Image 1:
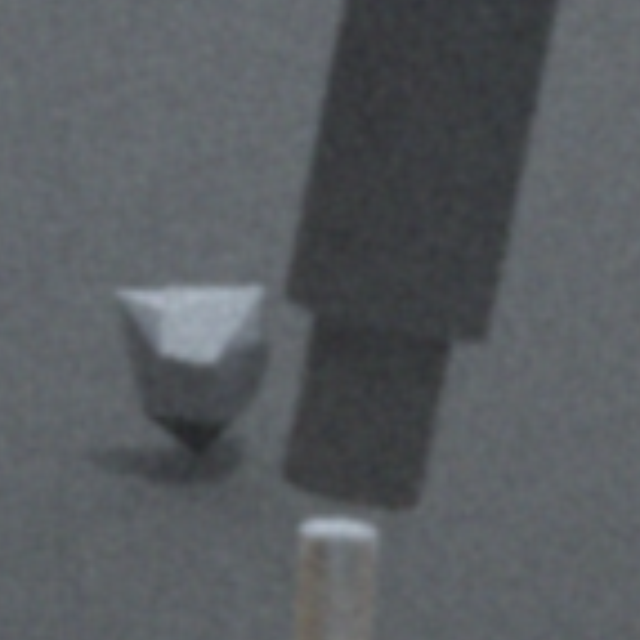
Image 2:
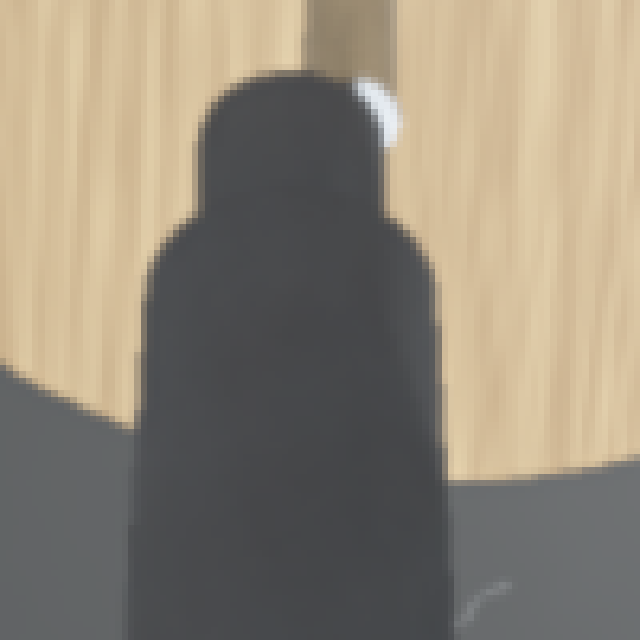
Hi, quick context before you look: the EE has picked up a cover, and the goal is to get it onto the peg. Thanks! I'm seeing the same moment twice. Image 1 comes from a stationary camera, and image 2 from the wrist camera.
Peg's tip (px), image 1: (338,530)
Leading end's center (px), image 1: (349,493)
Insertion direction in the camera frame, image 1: [-0.05, 0.98, 0.21]
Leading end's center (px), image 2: (291,142)
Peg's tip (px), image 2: (348,122)
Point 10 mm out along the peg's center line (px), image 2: (347,214)
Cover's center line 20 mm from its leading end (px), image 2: (290,392)
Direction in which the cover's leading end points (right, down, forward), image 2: [-0.01, -0.63, 0.77]
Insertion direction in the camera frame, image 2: [0.01, -0.50, 0.86]
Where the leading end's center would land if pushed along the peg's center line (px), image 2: (292,110)
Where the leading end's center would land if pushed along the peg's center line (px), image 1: (346,541)
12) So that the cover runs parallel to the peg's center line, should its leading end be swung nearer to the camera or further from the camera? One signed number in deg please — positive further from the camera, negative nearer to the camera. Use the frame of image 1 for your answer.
5
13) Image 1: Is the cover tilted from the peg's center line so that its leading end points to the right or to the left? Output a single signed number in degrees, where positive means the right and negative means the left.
-8
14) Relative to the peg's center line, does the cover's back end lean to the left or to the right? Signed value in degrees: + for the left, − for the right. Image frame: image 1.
-8
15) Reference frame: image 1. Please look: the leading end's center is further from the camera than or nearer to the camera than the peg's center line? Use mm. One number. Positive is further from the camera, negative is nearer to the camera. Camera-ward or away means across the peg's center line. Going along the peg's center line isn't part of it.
-3.1
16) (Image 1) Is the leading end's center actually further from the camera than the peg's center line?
No
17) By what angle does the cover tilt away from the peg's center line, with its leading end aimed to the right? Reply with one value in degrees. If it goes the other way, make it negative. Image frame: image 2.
-1
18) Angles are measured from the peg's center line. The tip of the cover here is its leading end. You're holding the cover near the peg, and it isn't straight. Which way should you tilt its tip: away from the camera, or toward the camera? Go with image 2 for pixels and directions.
away
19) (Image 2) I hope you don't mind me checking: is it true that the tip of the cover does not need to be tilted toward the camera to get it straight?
Yes
